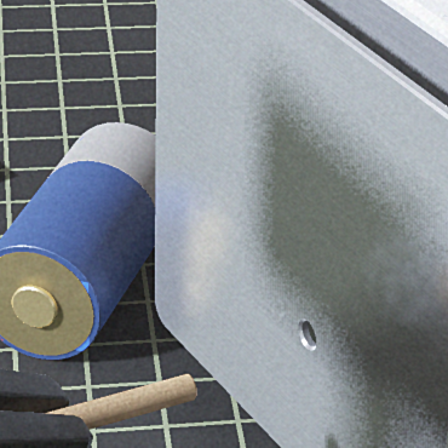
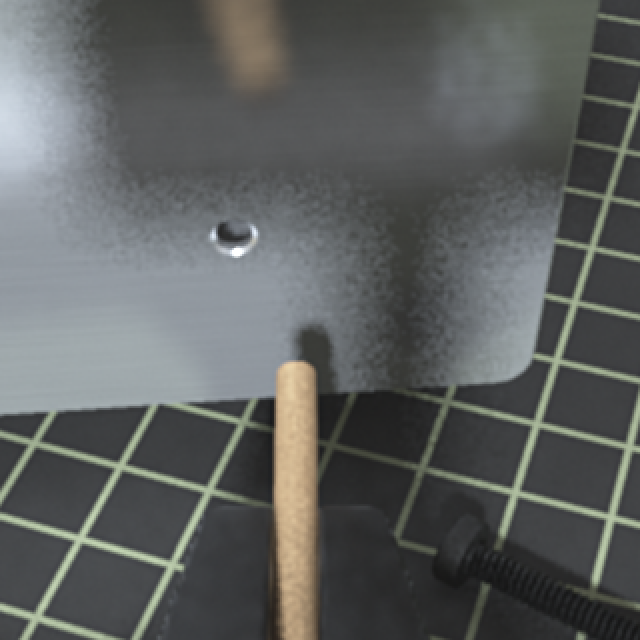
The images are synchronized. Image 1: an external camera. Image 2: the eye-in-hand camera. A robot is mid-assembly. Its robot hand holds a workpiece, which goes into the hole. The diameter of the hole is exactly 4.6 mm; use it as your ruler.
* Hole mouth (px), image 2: (234, 237)
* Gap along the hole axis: 25 mm
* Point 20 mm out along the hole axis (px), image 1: (202, 371)
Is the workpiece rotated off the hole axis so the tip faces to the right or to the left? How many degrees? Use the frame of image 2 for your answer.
5° right
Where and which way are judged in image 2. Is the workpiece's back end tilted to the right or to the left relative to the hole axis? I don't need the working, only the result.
Left
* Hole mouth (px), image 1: (307, 334)
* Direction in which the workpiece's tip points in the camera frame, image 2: [0.00, -0.78, 0.63]
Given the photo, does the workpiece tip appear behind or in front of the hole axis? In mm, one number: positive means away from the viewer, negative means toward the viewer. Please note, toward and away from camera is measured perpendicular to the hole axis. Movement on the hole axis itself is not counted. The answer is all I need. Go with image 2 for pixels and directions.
-2
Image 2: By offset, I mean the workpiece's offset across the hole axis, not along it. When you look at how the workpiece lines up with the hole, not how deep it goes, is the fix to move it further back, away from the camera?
Yes
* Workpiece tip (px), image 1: (192, 386)
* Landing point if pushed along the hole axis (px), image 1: (325, 339)
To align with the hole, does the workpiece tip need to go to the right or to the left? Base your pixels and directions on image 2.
Left
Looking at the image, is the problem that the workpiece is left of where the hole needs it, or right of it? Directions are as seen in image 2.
It's right of it.
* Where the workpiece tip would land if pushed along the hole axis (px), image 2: (278, 219)
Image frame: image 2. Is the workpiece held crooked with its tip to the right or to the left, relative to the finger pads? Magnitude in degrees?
0°
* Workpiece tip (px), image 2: (296, 373)
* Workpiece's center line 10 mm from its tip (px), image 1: (133, 403)
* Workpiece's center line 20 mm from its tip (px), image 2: (295, 522)
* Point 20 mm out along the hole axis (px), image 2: (244, 358)
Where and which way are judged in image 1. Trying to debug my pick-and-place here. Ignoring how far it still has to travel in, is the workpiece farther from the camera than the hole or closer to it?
Closer
